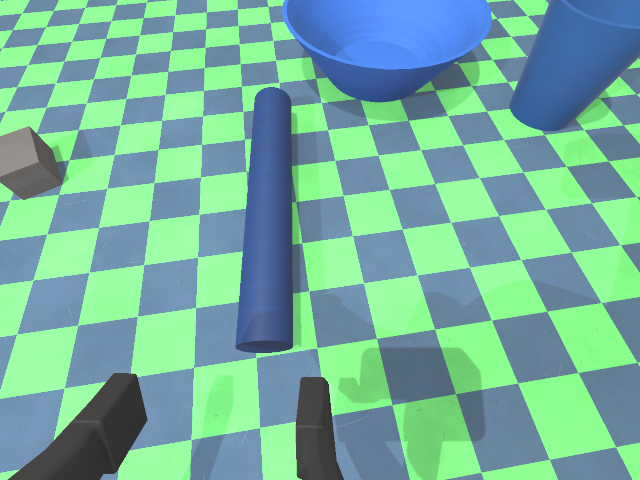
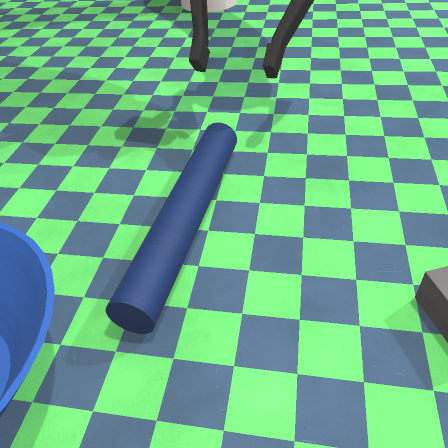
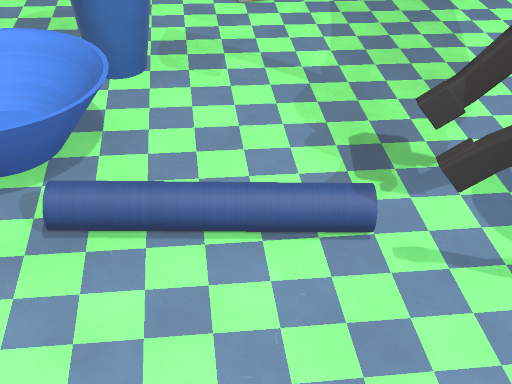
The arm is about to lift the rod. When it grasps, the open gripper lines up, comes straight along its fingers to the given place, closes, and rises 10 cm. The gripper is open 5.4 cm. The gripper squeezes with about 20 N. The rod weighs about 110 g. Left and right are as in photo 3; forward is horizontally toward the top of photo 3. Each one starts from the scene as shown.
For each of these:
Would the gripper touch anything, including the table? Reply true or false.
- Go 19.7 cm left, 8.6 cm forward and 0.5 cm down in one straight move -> false
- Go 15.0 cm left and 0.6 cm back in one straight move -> false
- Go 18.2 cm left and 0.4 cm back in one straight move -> false
